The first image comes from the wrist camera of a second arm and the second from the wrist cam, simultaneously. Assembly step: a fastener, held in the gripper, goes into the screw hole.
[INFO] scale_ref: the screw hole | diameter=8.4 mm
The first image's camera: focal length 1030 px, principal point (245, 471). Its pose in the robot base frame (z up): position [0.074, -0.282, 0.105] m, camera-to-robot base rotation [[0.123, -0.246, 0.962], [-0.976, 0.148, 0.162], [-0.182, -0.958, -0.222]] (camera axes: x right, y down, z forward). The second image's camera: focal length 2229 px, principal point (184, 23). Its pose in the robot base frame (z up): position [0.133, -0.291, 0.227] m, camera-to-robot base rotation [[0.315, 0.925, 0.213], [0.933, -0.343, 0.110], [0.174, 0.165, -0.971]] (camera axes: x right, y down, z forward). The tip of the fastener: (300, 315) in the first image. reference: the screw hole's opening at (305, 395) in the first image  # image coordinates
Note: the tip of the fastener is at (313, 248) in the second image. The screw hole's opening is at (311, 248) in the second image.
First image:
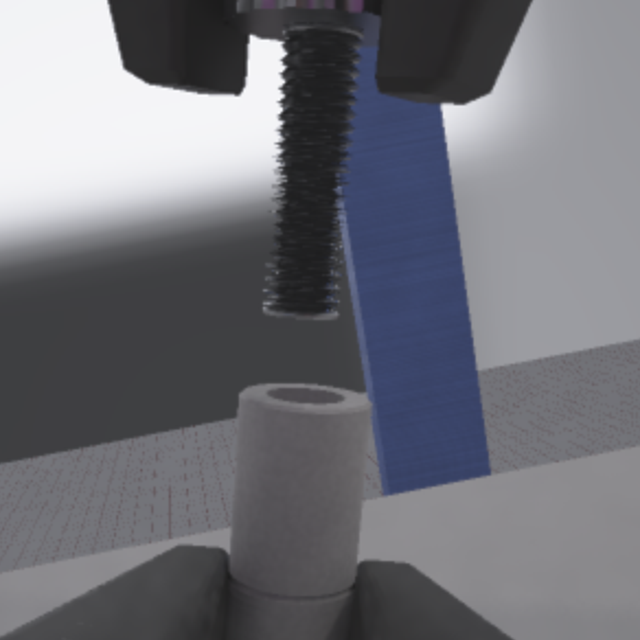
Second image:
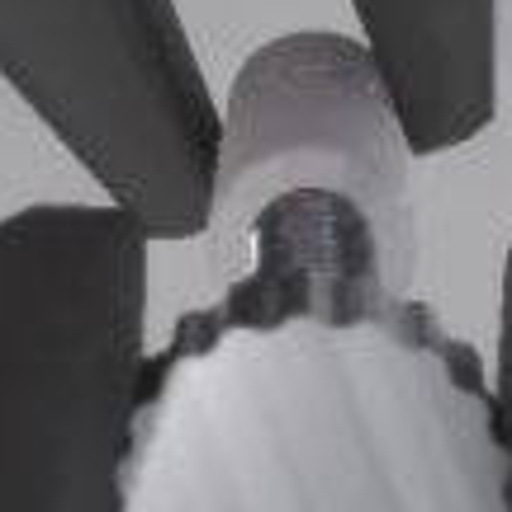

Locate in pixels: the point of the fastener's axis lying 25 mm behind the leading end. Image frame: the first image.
(321, 52)

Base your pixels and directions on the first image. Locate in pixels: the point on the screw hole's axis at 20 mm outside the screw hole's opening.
(320, 200)

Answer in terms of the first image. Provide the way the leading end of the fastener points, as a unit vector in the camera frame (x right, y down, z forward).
[-0.07, 0.97, 0.23]

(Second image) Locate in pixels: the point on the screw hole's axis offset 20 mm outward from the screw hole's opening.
(309, 362)

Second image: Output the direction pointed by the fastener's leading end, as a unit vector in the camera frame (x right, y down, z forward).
[0.05, -0.27, 0.96]

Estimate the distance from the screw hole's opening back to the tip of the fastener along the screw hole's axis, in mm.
8.7 mm

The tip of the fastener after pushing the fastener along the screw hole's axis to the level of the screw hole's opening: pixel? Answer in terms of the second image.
(314, 205)

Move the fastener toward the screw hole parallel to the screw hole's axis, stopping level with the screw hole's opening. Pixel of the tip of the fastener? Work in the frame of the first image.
(293, 399)

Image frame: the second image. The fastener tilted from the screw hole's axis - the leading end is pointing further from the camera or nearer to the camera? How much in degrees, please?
Nearer, 2°

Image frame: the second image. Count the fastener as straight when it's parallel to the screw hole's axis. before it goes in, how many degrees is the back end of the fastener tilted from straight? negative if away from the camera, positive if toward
-2°

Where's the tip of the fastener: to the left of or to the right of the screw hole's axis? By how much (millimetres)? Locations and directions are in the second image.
Right, 0.1 mm

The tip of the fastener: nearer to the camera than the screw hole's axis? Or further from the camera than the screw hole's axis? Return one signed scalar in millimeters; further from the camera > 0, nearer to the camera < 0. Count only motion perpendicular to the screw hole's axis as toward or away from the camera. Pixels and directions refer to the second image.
-3.0

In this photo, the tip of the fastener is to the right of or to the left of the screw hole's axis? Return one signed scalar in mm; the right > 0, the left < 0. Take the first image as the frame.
-1.2
